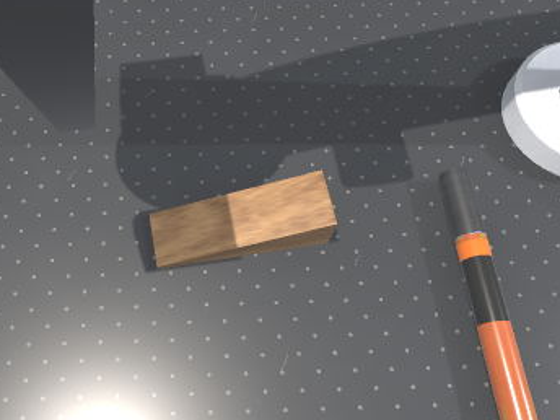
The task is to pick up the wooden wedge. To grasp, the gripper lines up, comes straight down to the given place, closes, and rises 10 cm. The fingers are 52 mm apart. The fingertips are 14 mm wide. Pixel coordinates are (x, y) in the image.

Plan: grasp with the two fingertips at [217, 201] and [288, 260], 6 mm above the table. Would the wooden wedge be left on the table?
Yes
